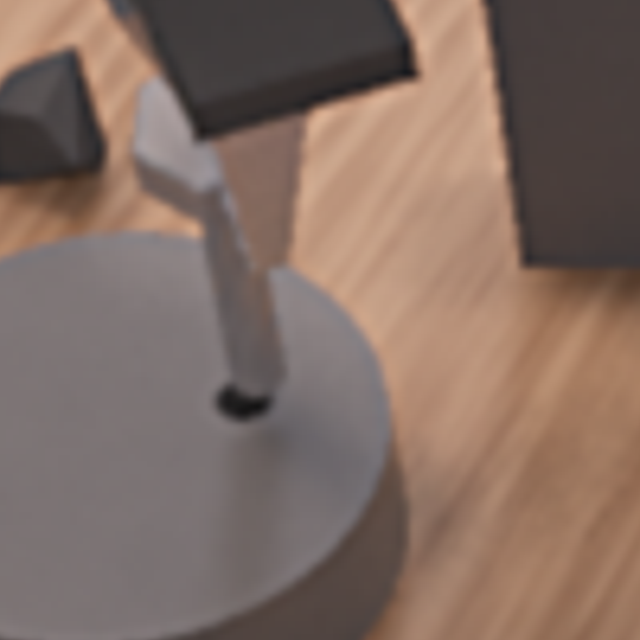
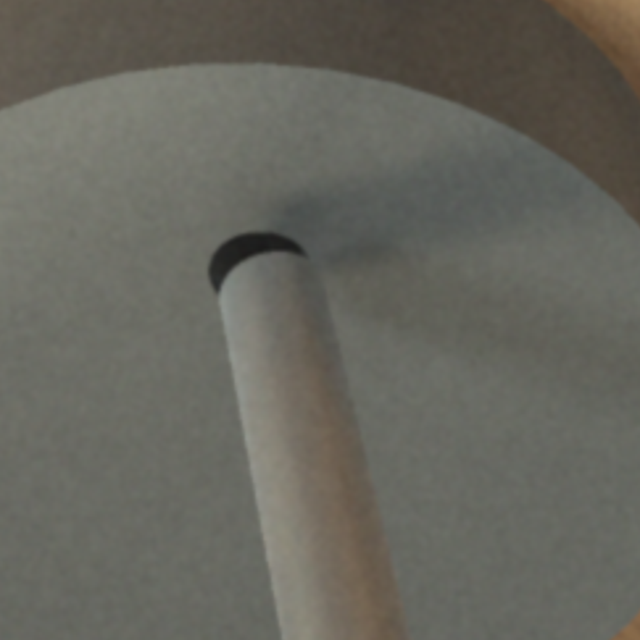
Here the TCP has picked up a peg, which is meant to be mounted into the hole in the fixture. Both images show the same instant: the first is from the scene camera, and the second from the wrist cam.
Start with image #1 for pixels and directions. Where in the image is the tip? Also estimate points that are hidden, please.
(259, 376)
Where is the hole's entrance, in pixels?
(244, 399)
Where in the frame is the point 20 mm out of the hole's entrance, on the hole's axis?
(217, 285)
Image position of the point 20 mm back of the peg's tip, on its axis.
(240, 282)
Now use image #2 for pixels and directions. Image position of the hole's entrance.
(261, 272)
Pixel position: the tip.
(270, 283)
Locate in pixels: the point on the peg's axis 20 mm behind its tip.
(316, 500)
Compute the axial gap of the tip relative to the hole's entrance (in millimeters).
3.9
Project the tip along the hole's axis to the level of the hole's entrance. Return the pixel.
(272, 246)
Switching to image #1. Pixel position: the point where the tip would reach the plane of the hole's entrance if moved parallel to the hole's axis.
(264, 398)
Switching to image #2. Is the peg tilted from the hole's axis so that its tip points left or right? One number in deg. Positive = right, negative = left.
-10
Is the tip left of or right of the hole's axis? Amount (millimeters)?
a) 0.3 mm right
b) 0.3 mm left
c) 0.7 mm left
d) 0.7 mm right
d
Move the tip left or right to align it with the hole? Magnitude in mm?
0.7 mm left
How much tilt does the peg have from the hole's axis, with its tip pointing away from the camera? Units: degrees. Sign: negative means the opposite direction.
0
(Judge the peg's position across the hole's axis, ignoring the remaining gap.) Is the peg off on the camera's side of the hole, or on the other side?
the camera's side
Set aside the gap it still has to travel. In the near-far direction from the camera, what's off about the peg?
It's too near the camera.
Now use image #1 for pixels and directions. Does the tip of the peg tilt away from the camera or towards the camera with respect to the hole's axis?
away
